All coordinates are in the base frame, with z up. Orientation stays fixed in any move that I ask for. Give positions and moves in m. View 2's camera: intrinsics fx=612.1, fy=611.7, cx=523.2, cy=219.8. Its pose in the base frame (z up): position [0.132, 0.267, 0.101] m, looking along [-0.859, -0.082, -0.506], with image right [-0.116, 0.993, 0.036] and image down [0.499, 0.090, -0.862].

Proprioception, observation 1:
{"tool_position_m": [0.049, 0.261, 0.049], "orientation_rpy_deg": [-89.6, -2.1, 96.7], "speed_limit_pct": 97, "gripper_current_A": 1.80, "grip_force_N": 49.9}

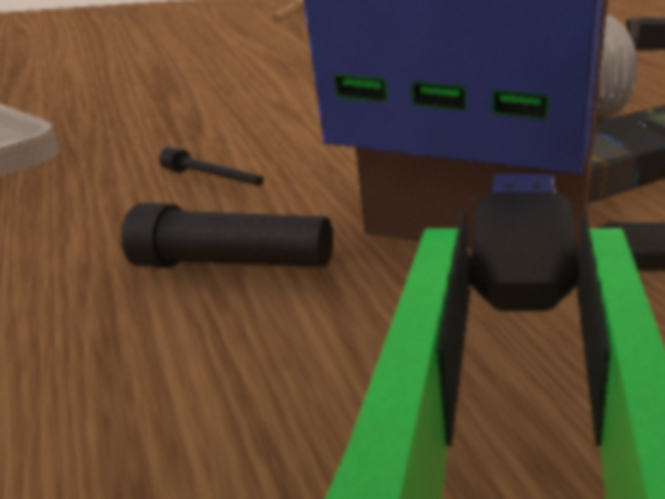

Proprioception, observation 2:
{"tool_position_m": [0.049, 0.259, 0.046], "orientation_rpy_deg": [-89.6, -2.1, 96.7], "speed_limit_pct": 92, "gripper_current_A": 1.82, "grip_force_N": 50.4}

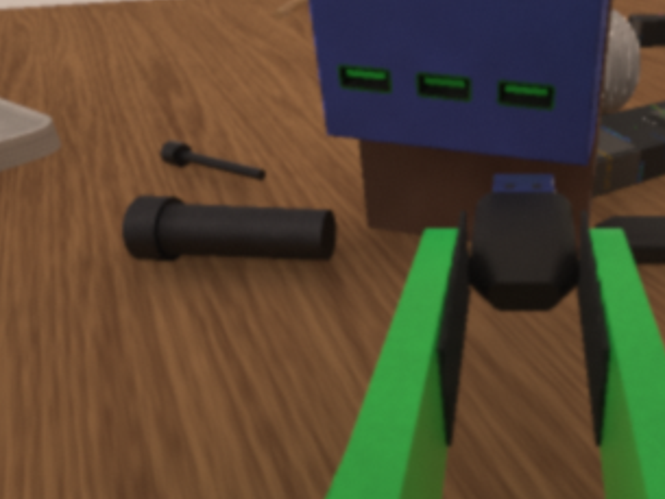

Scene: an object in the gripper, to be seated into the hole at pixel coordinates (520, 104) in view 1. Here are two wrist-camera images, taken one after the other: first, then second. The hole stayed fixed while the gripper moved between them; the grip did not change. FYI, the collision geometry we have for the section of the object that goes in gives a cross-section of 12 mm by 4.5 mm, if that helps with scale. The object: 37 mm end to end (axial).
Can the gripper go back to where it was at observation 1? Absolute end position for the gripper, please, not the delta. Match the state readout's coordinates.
[0.049, 0.261, 0.049]
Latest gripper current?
1.82 A
